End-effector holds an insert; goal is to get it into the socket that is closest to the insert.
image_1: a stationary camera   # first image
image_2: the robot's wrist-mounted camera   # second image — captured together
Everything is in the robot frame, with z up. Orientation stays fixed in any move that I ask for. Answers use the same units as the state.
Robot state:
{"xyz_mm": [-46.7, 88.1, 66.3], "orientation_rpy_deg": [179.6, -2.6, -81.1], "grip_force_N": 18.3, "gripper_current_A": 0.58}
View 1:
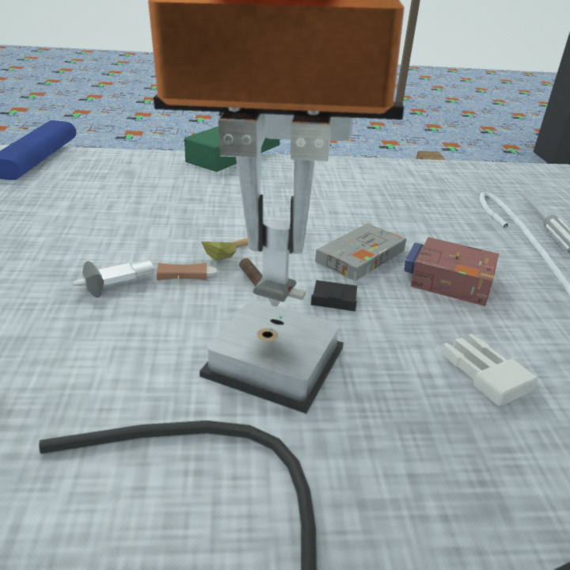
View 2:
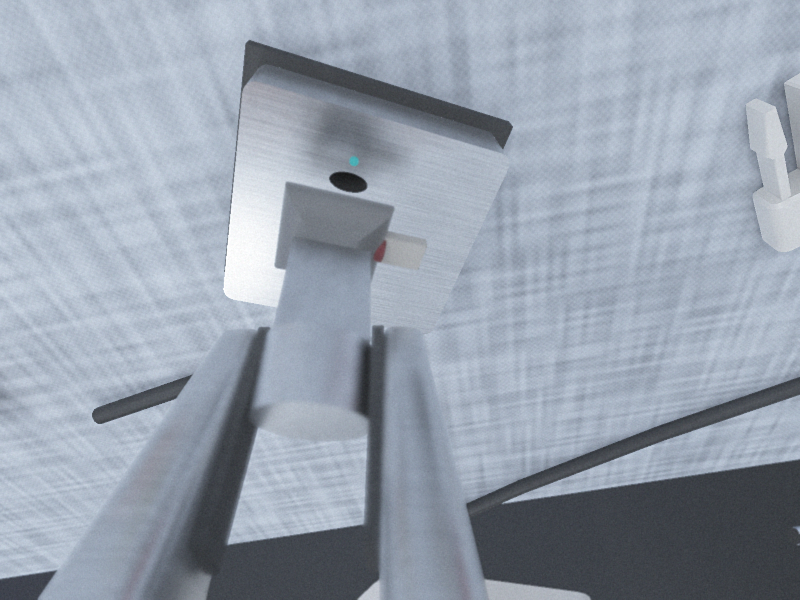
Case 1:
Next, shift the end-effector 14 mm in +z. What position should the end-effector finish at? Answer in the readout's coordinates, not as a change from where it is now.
[-46.7, 88.1, 80.3]

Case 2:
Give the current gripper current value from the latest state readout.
0.58 A
